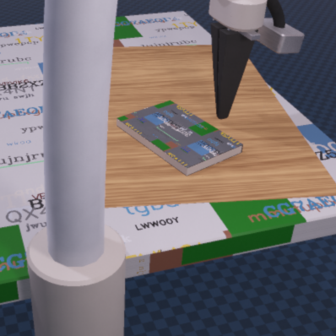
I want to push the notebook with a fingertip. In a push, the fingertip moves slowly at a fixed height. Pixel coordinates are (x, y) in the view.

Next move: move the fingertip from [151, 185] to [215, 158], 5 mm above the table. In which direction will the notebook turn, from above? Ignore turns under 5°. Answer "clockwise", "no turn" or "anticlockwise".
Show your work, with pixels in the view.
In the view, it goes mostly right.
The center of mass is at [177, 134].
The push's line passes below the center of mass.
Pushing right, below the center of mass, turns it counterclockwise.
Answer: anticlockwise
